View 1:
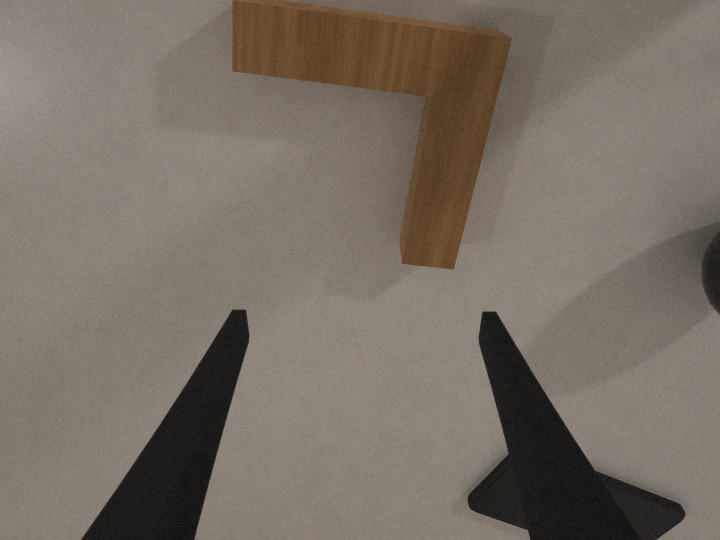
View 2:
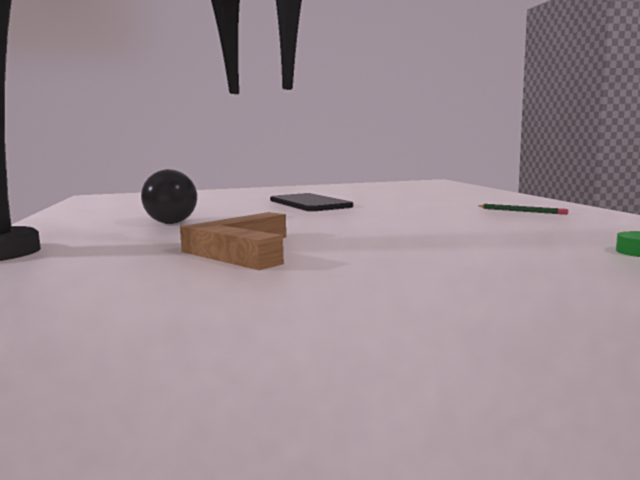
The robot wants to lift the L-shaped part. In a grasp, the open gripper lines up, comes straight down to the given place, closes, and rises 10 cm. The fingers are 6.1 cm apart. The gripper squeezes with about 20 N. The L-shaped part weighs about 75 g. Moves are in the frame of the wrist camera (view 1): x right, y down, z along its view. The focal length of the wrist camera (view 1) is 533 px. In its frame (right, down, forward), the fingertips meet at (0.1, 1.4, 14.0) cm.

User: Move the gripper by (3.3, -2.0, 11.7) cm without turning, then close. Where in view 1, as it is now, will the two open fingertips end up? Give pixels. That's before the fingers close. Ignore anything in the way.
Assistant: (366, 257) and (493, 257)

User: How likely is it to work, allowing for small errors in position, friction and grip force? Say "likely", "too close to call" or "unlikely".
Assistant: unlikely

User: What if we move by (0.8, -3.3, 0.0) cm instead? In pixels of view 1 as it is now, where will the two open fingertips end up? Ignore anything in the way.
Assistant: (277, 197) and (510, 198)

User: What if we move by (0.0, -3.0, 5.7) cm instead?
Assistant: (280, 227) and (445, 228)

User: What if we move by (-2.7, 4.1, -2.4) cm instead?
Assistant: (101, 523) and (380, 526)
